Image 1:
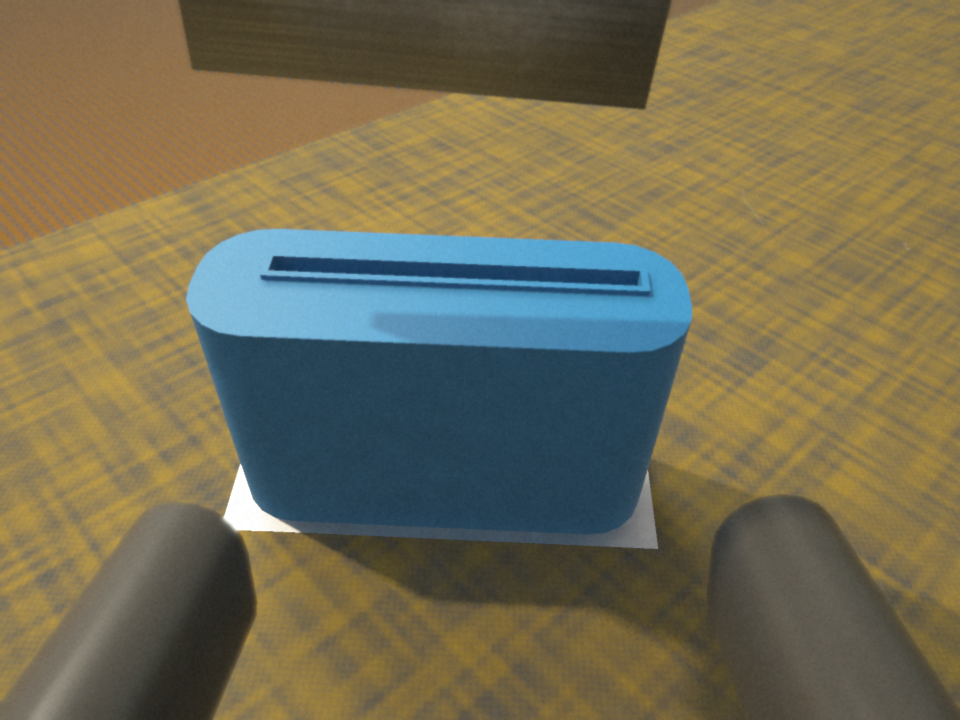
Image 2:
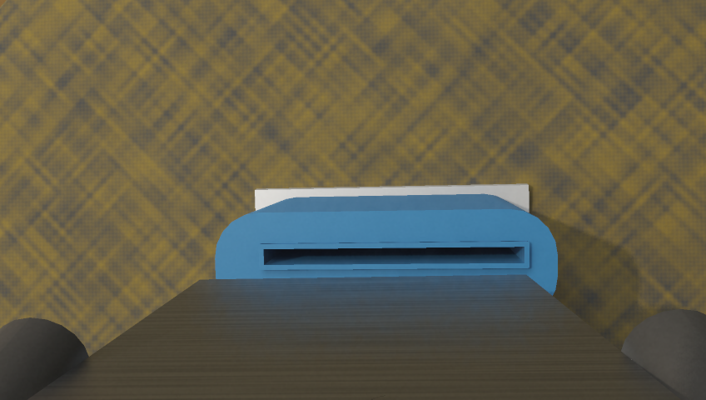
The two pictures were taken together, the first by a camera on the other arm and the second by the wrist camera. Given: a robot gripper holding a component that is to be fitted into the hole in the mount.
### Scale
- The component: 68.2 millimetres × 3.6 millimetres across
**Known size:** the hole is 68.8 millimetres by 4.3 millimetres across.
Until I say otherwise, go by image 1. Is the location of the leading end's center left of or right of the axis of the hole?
Left

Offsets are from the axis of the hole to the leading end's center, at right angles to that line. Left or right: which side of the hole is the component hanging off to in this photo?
left

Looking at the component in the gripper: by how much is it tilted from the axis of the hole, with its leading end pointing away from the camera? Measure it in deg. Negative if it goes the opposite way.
-0.1

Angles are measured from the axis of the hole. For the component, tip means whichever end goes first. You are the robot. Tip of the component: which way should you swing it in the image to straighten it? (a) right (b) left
a

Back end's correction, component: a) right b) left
b

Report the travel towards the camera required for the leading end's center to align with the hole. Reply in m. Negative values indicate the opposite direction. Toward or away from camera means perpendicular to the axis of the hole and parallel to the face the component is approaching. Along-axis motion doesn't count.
0.000

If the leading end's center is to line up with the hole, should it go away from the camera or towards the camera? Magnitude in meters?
0.000 m
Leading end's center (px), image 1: [421, 85]
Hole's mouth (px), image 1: [455, 270]
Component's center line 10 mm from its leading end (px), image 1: [422, 19]
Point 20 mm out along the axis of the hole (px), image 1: [455, 178]
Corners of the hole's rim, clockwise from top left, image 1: [273, 255], [640, 270], [642, 286], [267, 270]
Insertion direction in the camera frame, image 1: [-0.02, 0.69, 0.72]
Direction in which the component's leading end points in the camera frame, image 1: [-0.07, 0.69, 0.72]
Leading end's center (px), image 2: [361, 285]
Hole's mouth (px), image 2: [391, 256]
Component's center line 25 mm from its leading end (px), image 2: [357, 314]
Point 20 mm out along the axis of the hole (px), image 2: [388, 269]
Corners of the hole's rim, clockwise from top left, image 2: [263, 249], [524, 246], [524, 263], [264, 265]
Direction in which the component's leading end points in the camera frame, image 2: [0.04, -0.07, 1.00]
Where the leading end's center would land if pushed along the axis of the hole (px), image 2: [372, 256]
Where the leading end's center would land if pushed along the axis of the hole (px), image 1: [427, 270]
